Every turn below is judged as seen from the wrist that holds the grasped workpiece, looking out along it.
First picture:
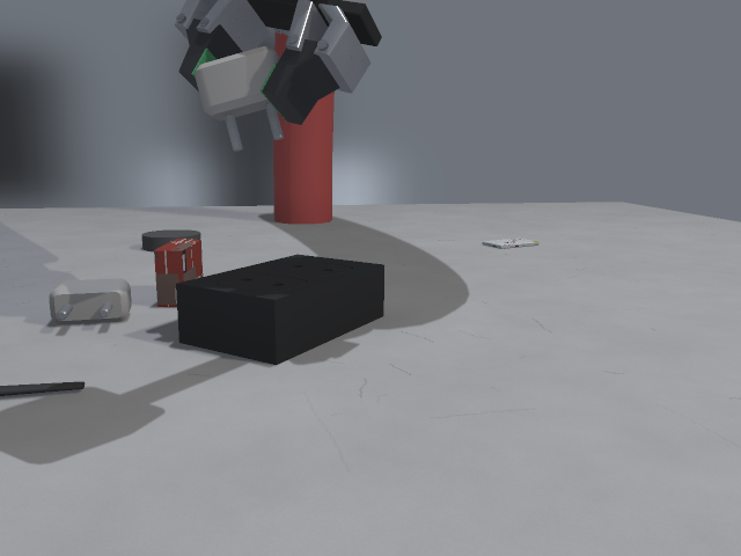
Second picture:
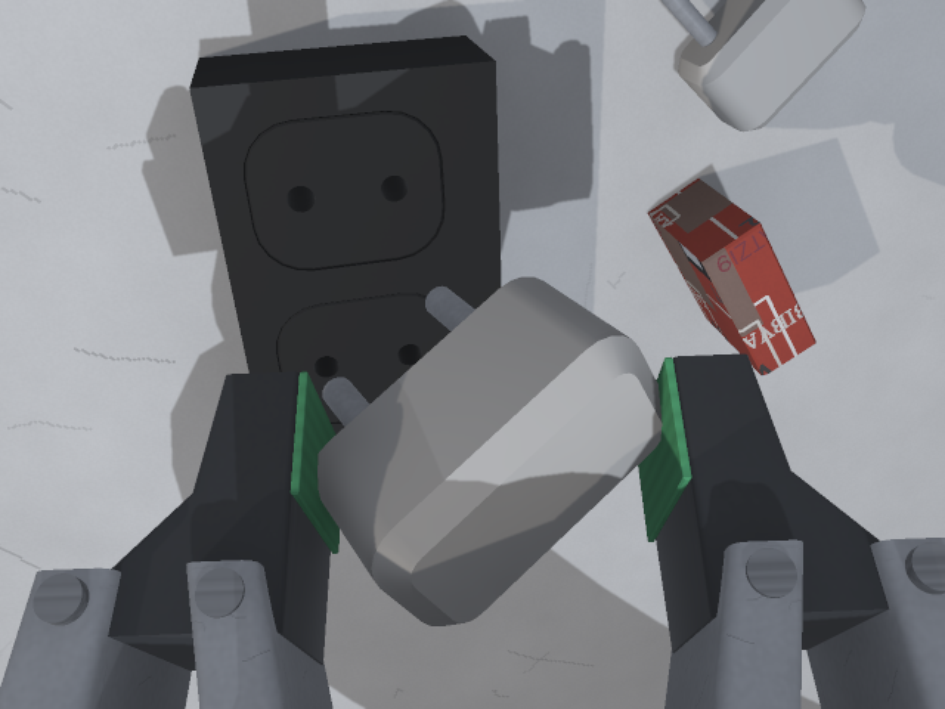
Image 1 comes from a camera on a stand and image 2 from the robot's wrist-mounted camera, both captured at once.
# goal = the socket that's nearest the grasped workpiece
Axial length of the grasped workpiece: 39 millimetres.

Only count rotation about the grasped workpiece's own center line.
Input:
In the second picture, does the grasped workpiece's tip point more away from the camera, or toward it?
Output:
Away
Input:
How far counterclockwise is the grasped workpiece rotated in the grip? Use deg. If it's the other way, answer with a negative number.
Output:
28
